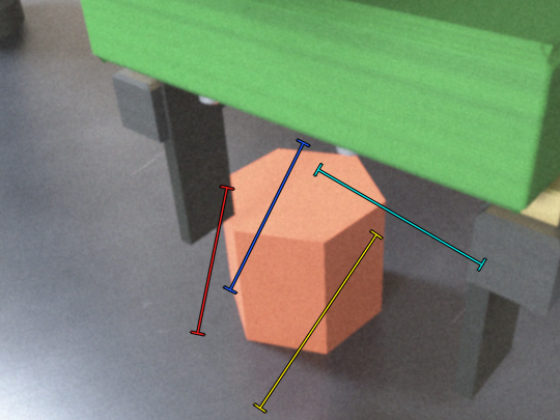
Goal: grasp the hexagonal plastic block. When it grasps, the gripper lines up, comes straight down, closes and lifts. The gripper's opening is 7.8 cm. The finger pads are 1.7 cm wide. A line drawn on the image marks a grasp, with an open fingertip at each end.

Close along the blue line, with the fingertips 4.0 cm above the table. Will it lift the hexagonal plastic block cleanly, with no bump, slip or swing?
Yes.
